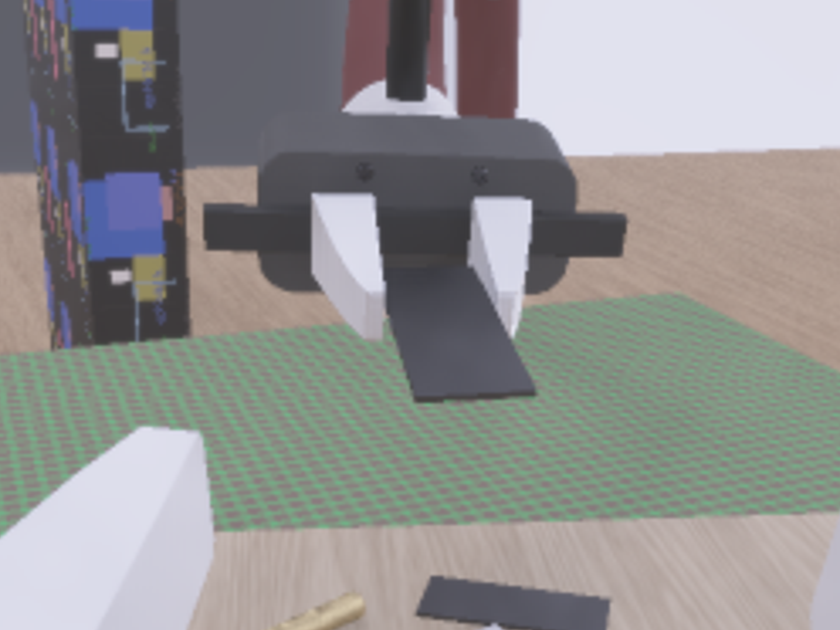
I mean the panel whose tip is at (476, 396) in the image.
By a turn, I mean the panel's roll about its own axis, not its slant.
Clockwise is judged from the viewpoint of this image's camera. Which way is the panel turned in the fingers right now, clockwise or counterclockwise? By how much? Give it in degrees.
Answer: Counterclockwise, 1°
